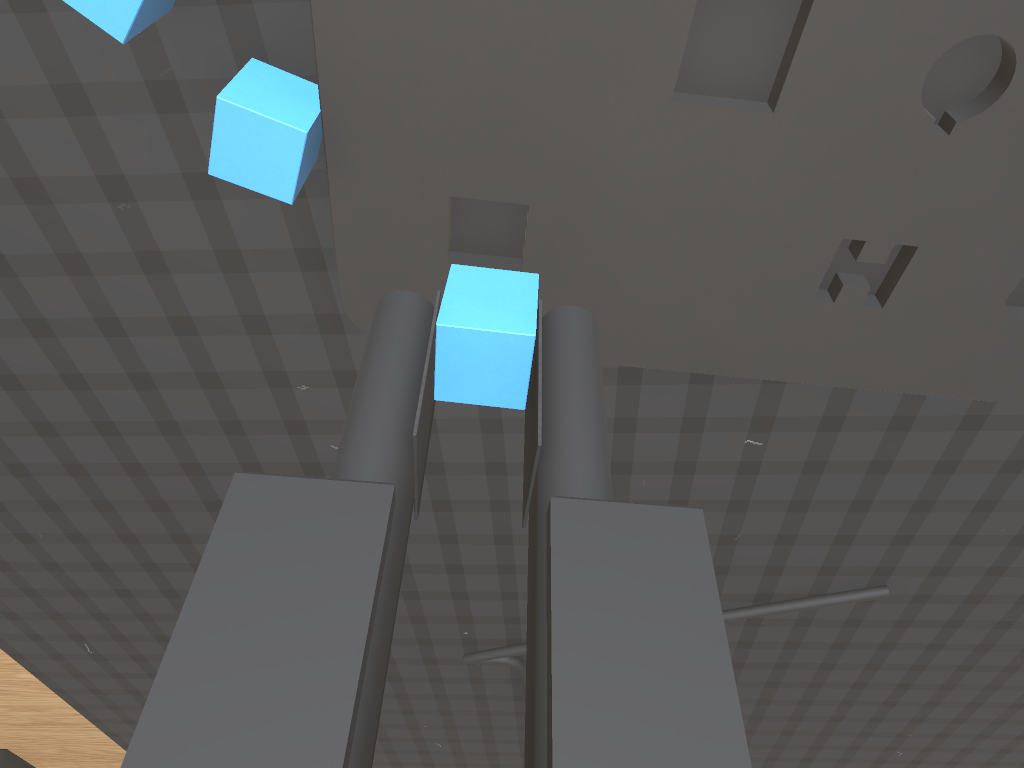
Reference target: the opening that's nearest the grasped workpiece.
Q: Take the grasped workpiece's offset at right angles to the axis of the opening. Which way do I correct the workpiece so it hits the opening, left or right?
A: left
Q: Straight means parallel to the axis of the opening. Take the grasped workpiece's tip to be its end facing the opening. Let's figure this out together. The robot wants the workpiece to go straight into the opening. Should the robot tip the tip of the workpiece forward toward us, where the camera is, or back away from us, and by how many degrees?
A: Forward toward us, 5 degrees.
